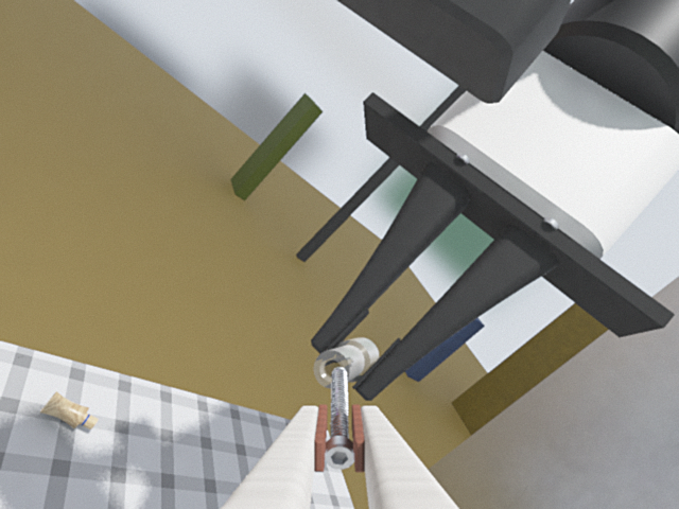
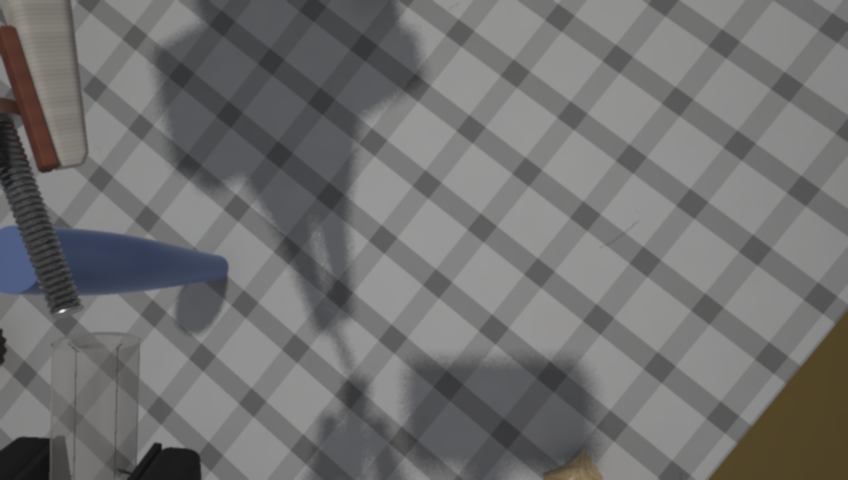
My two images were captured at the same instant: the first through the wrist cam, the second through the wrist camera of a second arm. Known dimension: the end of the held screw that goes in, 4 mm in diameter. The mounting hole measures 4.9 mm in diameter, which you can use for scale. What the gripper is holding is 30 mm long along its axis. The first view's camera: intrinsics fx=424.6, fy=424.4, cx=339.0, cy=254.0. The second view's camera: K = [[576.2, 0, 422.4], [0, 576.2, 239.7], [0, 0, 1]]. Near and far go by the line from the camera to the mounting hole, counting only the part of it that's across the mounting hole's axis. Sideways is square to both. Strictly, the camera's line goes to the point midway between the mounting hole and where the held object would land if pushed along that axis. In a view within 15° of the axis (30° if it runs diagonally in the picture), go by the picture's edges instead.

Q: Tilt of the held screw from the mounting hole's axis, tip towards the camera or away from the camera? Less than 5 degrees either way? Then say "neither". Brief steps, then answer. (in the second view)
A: If it were straight, the held screw would be seen about 78° from end-on
It's seen about 100° from end-on
Its rear end leans 100 - 78 = 22° away from the camera, so its tip points towards the camera
So: Towards

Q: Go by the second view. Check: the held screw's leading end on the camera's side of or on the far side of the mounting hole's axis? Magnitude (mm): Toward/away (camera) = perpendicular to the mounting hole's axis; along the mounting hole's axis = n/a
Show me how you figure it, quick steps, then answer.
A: The second view: tip at [68, 313], mounting hole at [97, 341]
The first view: tip at [339, 373], mounting hole at [331, 369]
Let g be the gap along the axis, d the offset away from the second view's camera, and s the offset to the right in the second view
s ≈ -3.4 mm
In the second view it looks 3.8 mm out along the axis: 0.97 g + 0.26 d + 0.01 s = 3.8
In the first view it looks 1.7 mm across the axis (down is positive): 0.81 d - 0.59 s = 1.7
Solving: g = 4.1 mm, d = -0.4 mm
So: 0.4 mm to the camera's side

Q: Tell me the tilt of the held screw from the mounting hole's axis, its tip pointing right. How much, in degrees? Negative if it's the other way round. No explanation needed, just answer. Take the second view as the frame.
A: 18

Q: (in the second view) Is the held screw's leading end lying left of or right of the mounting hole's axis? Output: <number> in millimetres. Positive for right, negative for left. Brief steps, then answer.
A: Tip at [68, 313], mounting hole at [97, 341]
Gap along the axis ≈ 4.0 mm
Pushed straight in, it lands at [67, 343]
Its miss has a component of 29.8 px left
Scale that way ≈ 8.86 px/mm
Offset = 29.8 / 8.86 = 3.4 mm
So: -3.4

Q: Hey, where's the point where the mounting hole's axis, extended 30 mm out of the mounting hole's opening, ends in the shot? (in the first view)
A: [291, 387]

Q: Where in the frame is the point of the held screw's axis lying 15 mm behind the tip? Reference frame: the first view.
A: [339, 409]

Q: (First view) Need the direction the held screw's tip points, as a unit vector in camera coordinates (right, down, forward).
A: [0.00, -0.29, 0.96]

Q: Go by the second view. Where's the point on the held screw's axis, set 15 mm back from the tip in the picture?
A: [28, 207]

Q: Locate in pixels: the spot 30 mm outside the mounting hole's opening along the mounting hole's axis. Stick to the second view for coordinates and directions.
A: [102, 113]

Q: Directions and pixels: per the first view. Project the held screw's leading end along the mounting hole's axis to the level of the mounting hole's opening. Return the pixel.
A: [343, 371]

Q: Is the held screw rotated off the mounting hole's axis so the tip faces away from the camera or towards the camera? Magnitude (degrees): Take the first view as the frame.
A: 2 degrees away

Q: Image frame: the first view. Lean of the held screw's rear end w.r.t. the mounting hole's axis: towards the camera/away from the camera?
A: Towards
